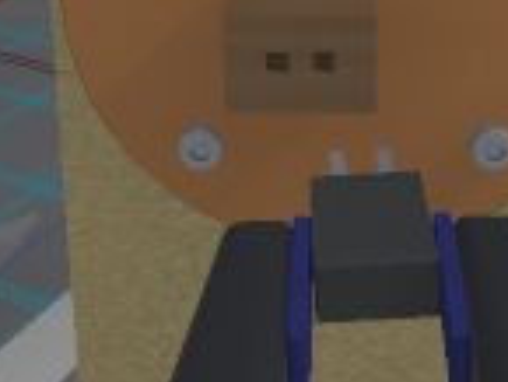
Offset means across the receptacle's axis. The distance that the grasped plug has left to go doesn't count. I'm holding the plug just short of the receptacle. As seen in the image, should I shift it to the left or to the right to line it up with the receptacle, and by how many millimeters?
To the left, 6.8 mm
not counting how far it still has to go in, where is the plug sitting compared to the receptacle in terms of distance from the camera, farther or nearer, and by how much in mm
farther, 9.7 mm
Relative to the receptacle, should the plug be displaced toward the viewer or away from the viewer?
Toward the viewer
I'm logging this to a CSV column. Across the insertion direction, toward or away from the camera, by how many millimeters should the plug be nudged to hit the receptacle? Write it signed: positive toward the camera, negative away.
9.7
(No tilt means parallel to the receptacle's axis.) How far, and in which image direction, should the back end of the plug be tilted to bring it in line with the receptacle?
3° to the left
